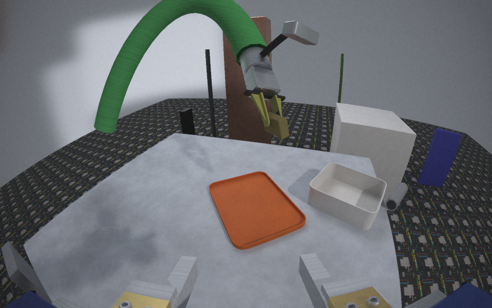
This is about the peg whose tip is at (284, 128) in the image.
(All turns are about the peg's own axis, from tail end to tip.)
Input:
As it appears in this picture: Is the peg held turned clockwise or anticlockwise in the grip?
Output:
Anticlockwise
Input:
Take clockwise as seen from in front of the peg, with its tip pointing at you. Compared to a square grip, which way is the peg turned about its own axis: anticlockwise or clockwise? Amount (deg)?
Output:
26° anticlockwise
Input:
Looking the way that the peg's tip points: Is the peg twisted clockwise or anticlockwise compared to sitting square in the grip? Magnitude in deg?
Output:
26° clockwise
